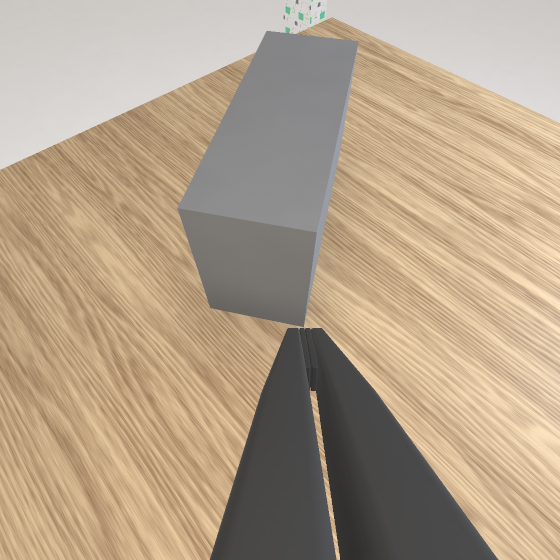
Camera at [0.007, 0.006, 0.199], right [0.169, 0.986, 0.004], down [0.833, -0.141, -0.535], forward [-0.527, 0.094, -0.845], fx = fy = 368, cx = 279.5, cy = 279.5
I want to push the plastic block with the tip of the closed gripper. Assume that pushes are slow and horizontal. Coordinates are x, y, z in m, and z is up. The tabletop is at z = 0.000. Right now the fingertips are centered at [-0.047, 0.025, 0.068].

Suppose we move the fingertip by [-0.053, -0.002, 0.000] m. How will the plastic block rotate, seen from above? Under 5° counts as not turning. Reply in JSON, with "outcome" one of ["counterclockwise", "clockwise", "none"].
{"outcome": "none"}
